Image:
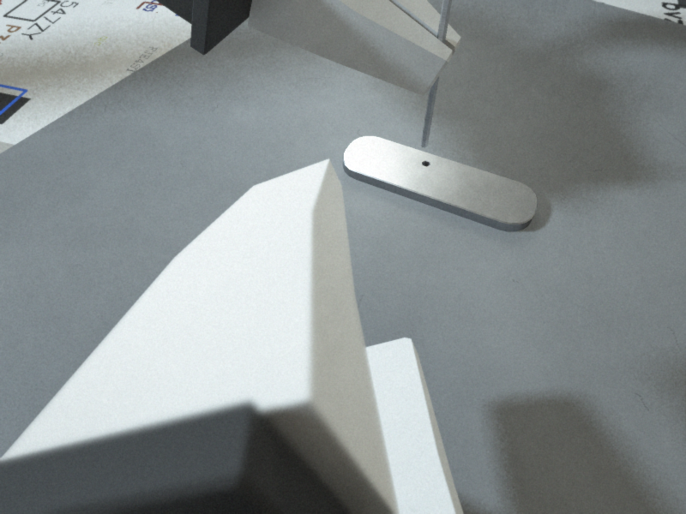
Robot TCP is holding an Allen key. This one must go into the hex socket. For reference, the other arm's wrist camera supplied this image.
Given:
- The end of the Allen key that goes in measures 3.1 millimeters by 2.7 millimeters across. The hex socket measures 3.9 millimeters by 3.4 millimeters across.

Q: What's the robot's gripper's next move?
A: Move the Allen key 0.0022 m right and 0.0067 m to the far side. Then push it straight in.
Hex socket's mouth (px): x=426, y=163
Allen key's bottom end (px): x=424, y=145
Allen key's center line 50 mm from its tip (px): x=441, y=35
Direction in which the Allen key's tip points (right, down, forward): [0.01, 0.59, 0.81]
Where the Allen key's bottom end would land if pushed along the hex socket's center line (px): x=419, y=172
